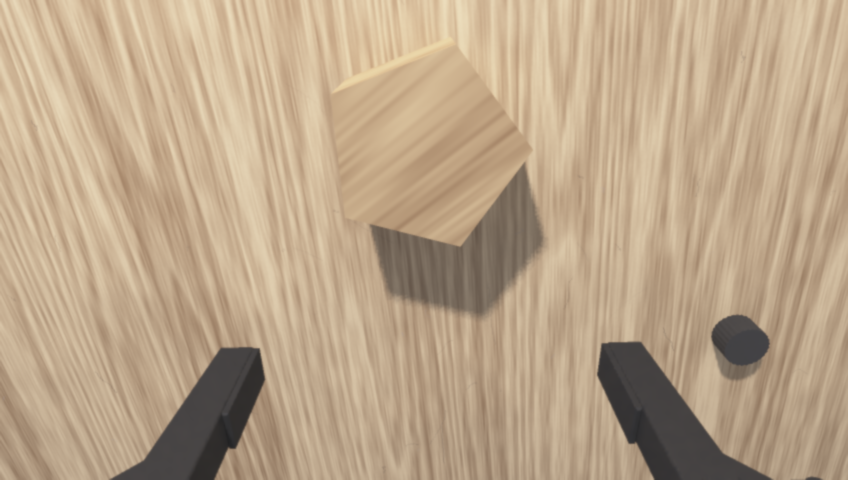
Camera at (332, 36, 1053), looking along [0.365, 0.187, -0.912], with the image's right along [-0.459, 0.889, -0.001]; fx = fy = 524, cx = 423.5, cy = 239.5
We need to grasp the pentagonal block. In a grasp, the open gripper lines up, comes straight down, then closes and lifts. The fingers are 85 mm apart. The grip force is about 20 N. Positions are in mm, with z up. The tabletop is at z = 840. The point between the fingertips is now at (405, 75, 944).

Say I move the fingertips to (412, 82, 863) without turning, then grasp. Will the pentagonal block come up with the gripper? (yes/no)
no

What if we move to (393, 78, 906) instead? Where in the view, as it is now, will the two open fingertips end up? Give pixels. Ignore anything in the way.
(321, 263) and (592, 258)

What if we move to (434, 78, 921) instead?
(262, 388) and (530, 384)

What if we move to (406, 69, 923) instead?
(263, 311) and (556, 307)

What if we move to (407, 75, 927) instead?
(277, 330) and (575, 326)

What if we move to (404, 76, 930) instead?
(282, 330) and (587, 326)

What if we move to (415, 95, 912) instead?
(337, 345) and (599, 342)
